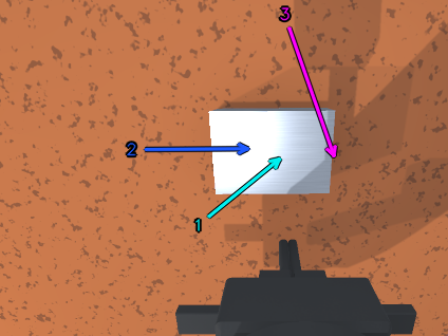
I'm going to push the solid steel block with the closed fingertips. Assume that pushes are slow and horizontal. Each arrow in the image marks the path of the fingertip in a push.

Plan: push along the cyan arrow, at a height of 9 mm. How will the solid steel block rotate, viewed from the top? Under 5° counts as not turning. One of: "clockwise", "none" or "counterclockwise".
none
